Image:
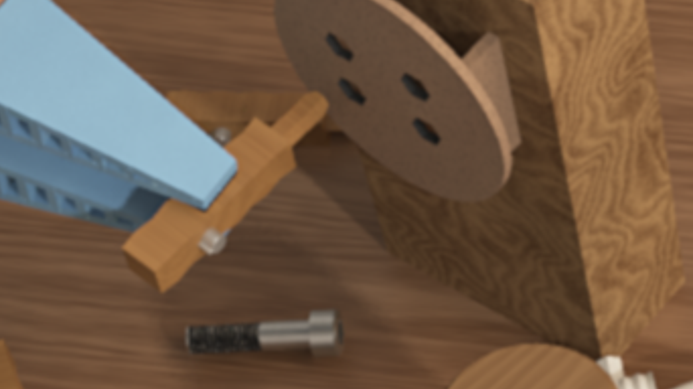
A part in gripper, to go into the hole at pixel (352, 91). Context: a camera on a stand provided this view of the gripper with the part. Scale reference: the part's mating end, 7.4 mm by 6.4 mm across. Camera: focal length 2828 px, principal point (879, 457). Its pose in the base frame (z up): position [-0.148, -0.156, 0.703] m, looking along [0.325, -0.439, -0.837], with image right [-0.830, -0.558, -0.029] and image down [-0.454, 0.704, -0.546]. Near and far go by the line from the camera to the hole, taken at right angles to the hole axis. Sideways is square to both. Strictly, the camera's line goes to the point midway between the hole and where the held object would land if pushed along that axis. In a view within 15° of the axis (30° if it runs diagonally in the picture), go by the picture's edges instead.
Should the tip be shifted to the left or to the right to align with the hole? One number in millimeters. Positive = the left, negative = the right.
-4.0
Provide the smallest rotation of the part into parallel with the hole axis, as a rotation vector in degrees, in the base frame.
[2, 0, 3]
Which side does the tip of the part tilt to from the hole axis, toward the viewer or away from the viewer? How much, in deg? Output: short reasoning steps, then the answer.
Tip at (320, 98)
50 mm back along its center line: (174, 239)
If it were straight, that would be at (180, 239)
The difference has a component of 4.4 px away from the viewer
At about 1.5 px/mm, that's 4.4 / 1.5 = 2.9 mm
Its rear end leans asin(2.9 / 50) = 3° that way, so its tip points toward the viewer
Final answer: 3° toward
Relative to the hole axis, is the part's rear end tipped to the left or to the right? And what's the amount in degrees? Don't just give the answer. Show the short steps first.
Tip at (320, 98)
50 mm back along its center line: (174, 239)
If it were straight, that would be at (180, 239)
The difference has a component of 4.7 px to the left
At about 4.46 px/mm, that's 4.7 / 4.46 = 1.1 mm
Its rear end leans asin(1.1 / 50) = 1° that way, so its tip points to the right
Final answer: 1° left
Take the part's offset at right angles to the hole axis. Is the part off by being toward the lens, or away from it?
Away from the lens, 7.0 mm.
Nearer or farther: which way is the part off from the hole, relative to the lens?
Farther
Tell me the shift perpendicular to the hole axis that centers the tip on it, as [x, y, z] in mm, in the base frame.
[-7.3, 0.0, 3.4]
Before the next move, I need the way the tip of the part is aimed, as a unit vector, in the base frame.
[-0.05, -1.00, 0.04]
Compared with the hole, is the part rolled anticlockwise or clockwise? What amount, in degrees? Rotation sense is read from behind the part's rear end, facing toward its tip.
Hard to tell from this view: probably between 28° clockwise and 2° anticlockwise. A closer look or another angle would help.
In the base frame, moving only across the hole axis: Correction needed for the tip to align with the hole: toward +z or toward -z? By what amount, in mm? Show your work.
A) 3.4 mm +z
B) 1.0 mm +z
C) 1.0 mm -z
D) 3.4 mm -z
Move to the right ≈ 4.0 mm, along [-0.81, 0.00, -0.58]
Move away from the viewer ≈ -7.0 mm, along [0.58, 0.00, -0.81]
z: 4.0 × -0.58 + -7.0 × -0.81 = 3.4 mm
Final answer: A
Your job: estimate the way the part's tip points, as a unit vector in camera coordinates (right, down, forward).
[0.60, -0.70, 0.39]
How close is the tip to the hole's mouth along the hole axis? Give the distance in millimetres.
3.8 mm
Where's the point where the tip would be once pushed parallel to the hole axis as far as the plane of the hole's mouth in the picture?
(331, 88)
